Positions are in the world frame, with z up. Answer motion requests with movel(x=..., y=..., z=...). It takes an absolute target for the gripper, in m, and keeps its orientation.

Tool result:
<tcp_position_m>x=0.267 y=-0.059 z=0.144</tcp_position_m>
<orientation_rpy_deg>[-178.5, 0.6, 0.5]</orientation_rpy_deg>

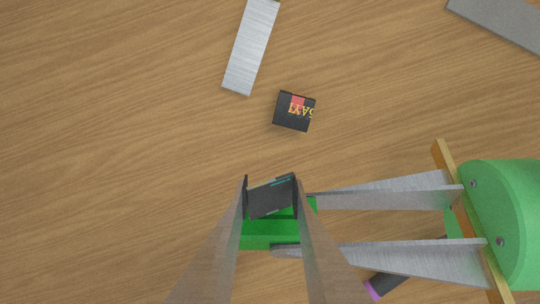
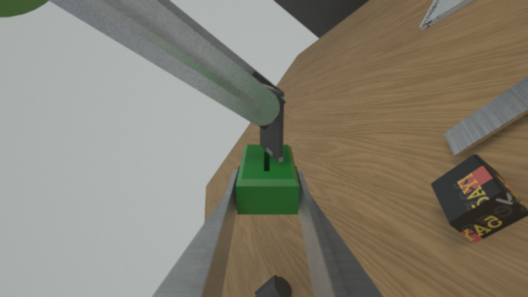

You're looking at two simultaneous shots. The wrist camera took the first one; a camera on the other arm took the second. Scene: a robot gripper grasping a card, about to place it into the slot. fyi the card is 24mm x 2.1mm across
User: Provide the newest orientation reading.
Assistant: [-178.5, 0.6, 0.5]
